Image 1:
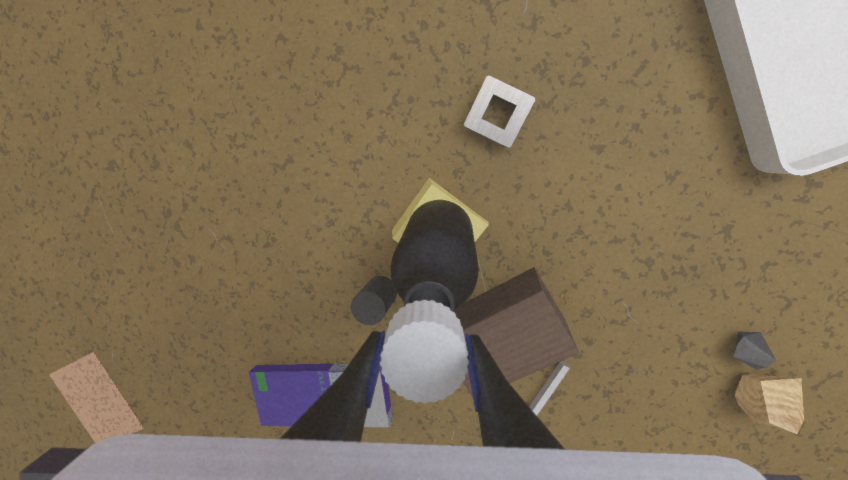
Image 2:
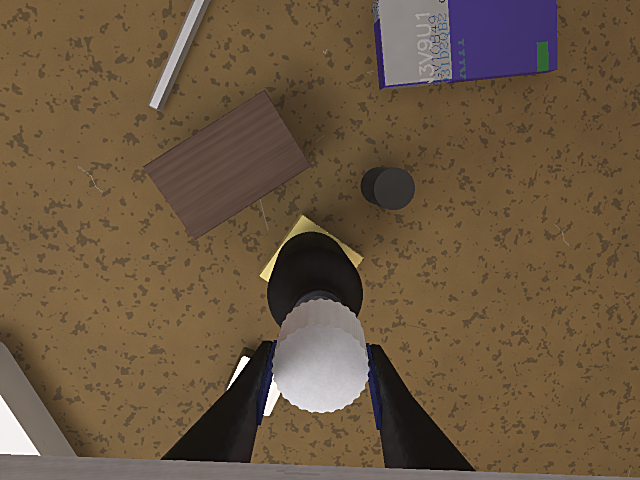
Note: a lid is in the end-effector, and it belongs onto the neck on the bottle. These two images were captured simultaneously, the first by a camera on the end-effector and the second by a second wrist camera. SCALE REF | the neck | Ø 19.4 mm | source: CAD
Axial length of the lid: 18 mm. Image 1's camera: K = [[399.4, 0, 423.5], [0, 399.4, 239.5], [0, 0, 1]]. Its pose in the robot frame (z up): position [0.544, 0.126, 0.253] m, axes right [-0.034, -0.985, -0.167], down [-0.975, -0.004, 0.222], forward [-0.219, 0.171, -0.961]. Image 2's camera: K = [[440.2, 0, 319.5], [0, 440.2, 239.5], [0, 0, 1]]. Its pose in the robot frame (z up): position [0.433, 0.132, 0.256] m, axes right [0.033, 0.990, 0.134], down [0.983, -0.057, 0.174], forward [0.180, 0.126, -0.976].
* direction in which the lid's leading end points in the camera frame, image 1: [0.01, -0.18, 0.98]
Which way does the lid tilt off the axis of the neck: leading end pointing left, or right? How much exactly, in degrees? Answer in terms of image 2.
right, 5 degrees
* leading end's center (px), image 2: (321, 338)
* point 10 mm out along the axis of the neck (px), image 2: (319, 327)
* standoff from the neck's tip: 21.7 mm
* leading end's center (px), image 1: (425, 336)
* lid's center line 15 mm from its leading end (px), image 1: (424, 358)
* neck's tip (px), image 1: (429, 305)
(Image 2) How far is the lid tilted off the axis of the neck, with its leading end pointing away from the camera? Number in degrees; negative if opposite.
-6
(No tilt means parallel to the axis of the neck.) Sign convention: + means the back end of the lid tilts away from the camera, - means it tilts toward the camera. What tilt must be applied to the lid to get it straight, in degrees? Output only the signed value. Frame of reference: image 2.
-6
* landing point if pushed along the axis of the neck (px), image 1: (429, 306)
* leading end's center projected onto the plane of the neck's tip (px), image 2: (318, 317)
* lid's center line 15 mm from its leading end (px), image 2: (320, 364)
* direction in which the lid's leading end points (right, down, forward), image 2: [0.02, -0.22, 0.97]
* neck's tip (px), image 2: (318, 318)
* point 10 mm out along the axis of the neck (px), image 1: (427, 318)
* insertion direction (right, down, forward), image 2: [-0.04, -0.11, 0.99]
